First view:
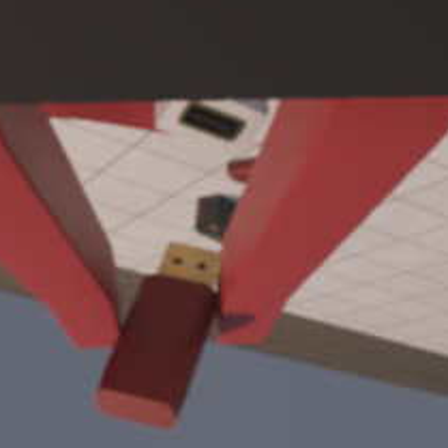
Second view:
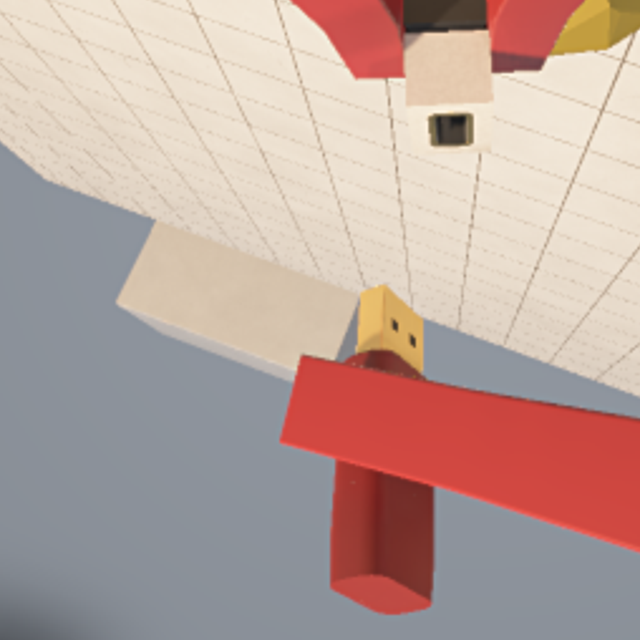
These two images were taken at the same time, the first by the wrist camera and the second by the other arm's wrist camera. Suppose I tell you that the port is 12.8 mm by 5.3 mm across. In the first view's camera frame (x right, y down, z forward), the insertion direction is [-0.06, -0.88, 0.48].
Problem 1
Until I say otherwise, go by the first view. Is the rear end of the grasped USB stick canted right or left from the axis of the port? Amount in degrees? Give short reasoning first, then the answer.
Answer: Tip at [196, 253]
30 mm back along its center line: [155, 356]
If it were straight, that would be at [203, 372]
The difference has a component of 45.6 px left
At about 5.04 px/mm, that's 45.6 / 5.04 = 9.0 mm
Its rear end leans asin(9.0 / 30) = 17° that way, so its tip points right
So: 17° left

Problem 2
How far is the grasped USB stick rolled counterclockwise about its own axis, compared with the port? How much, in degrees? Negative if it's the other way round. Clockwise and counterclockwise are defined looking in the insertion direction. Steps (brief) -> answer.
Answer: Across its tip, its midline runs from [169, 247] to [223, 259]
Matched to the port, that would run from [172, 238] to [219, 267]
So it's rolled about 27° counterclockwise
So: 27

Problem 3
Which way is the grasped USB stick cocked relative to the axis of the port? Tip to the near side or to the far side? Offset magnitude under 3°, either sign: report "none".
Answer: Far side

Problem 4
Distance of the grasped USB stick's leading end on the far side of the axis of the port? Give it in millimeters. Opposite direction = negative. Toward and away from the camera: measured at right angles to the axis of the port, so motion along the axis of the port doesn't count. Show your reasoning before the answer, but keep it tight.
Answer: The first view: tip at [196, 253], port at [212, 122]
The second view: tip at [392, 305], port at [451, 130]
Let g be the gap along the axis, d the offset away from the first view's camera, and s the offset to the right in the first view
s ≈ -5.4 mm
In the first view it looks 26.5 mm out along the axis: 0.69 g + 0.73 d + 0.01 s = 26.5
In the second view it looks -10.6 mm across the axis (right is positive): -0.86 d + 0.51 s = -10.6
Solving: g = 28.8 mm, d = 9.1 mm
So: 9.1

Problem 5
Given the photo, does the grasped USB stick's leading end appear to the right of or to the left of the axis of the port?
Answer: Left
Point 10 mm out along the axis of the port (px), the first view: [215, 155]
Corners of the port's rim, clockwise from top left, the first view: [192, 103], [243, 123], [231, 139], [181, 120]
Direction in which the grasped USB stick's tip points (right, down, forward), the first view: [0.25, -0.78, 0.58]
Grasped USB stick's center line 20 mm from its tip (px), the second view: [388, 425]
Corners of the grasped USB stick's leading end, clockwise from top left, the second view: [359, 290], [384, 282], [424, 318], [399, 326]
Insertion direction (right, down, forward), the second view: [-0.06, -0.92, 0.39]
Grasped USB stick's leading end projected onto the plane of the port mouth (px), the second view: [388, 133]
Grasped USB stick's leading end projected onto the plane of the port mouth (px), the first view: [190, 153]

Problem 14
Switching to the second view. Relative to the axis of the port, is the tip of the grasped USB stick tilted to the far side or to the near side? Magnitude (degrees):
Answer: 19° to the far side

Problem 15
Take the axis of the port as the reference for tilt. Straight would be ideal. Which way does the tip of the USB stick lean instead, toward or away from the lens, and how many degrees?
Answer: Away from the lens, 19°
